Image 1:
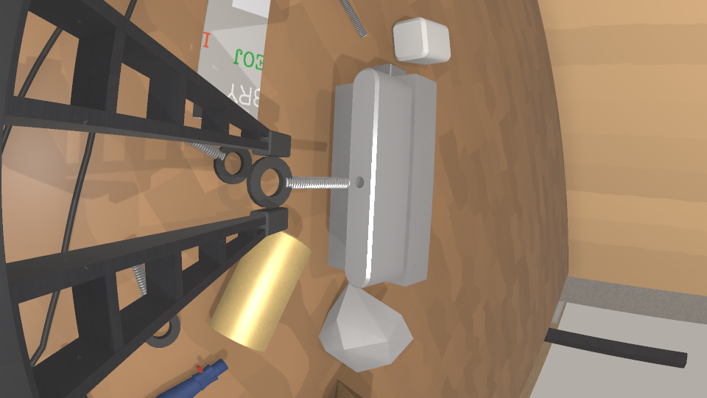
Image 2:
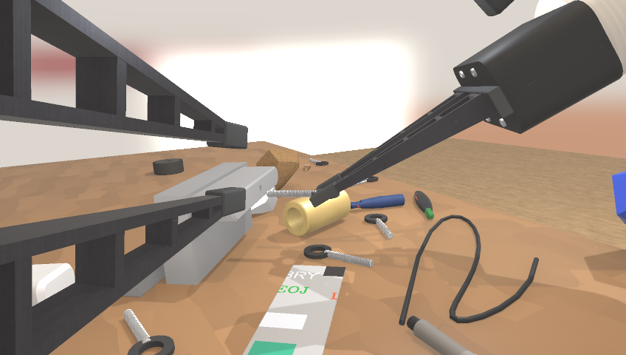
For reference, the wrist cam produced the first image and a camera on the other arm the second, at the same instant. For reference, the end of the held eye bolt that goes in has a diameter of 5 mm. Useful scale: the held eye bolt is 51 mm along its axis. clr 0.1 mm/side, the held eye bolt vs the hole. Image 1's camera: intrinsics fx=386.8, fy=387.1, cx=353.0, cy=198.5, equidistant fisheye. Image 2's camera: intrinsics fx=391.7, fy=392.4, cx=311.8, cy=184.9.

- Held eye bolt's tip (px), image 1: [346, 183]
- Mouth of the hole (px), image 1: [359, 182]
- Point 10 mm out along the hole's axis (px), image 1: [344, 182]
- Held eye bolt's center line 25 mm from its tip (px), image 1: [303, 182]
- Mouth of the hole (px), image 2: [260, 188]
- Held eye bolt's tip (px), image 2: [267, 193]
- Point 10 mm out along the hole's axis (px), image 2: [274, 188]
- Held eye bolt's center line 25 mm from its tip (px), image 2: [302, 193]
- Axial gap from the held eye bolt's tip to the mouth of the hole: 5 mm
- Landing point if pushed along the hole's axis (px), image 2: [261, 193]
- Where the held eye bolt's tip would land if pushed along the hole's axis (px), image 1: [353, 183]

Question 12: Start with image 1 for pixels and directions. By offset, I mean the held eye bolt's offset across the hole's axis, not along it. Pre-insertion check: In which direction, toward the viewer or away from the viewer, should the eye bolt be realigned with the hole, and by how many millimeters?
Toward the viewer, 4 mm

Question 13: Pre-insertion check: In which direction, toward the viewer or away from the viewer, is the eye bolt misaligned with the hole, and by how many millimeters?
Away from the viewer, 4 mm

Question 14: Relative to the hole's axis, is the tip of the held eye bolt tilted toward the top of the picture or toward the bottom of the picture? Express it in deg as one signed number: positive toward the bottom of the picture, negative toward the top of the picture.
0.0

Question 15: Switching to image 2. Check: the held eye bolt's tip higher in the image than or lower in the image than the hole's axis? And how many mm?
3 mm lower

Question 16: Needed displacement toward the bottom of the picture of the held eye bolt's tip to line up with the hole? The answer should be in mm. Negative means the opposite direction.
-3
